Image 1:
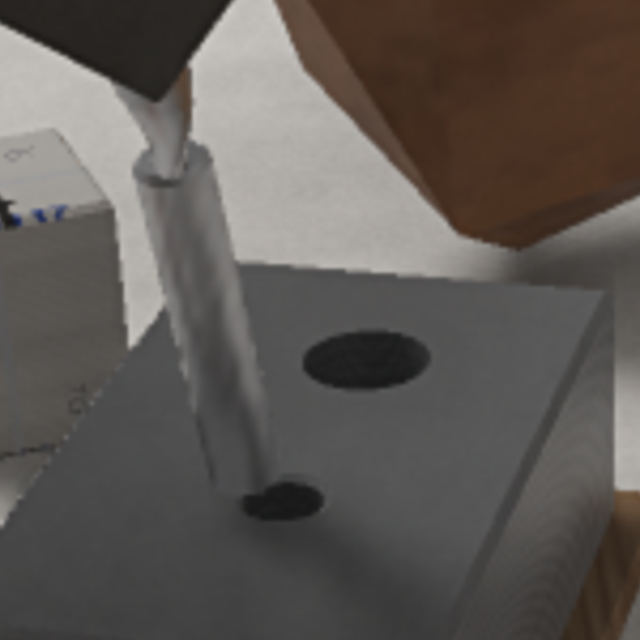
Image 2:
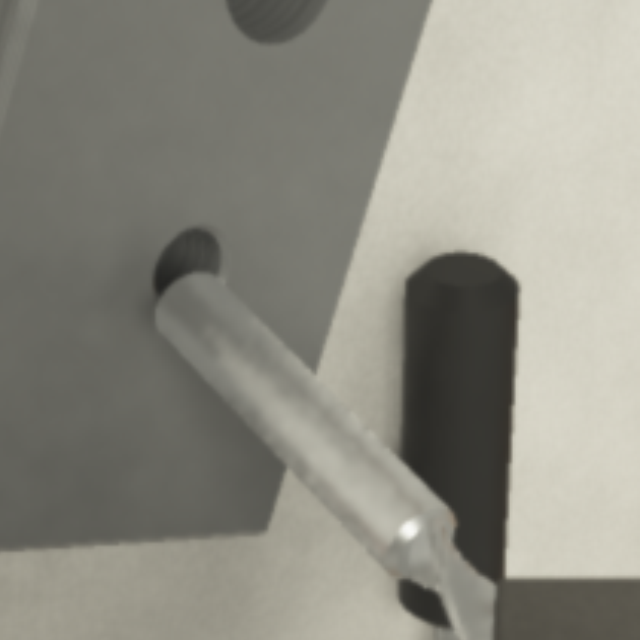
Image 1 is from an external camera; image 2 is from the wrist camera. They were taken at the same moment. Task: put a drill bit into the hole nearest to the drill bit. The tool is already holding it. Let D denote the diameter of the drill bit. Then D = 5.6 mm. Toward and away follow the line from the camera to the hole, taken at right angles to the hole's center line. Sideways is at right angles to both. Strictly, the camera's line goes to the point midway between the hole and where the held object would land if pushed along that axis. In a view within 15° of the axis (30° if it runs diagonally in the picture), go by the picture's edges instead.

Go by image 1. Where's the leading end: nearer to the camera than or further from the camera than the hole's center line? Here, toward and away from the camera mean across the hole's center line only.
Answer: Nearer
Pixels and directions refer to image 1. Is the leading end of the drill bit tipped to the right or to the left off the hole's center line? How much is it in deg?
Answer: Right, 7°
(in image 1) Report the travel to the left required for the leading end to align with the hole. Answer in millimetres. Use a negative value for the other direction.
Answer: -2.6
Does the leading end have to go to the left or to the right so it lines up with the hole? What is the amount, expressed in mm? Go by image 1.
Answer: Right, 2.6 mm
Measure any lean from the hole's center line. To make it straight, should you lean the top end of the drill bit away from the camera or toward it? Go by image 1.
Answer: away
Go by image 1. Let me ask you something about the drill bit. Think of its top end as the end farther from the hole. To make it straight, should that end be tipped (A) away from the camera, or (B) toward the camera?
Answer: A
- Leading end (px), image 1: (247,476)
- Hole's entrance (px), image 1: (283,496)
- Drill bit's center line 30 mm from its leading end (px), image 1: (168,151)
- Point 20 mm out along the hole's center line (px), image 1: (266,258)
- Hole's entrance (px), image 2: (192,271)
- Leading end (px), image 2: (184,300)
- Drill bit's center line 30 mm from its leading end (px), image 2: (429,552)
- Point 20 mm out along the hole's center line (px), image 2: (379,367)
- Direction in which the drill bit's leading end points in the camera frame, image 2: [-0.65, -0.52, 0.56]
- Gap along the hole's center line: 2.4 mm
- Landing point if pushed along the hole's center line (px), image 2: (164,289)
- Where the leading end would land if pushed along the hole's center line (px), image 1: (249,504)
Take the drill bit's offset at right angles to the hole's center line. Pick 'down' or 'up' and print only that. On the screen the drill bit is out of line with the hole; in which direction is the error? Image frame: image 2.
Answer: down
